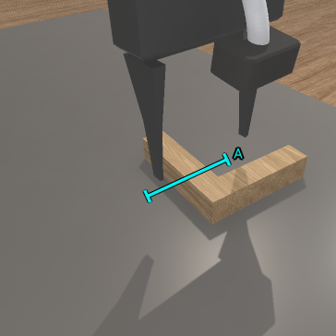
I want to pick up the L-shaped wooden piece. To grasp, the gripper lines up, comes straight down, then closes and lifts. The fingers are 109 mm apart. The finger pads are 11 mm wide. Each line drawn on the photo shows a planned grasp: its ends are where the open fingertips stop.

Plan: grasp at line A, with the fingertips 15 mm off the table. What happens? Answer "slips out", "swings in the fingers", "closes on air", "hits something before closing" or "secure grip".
secure grip
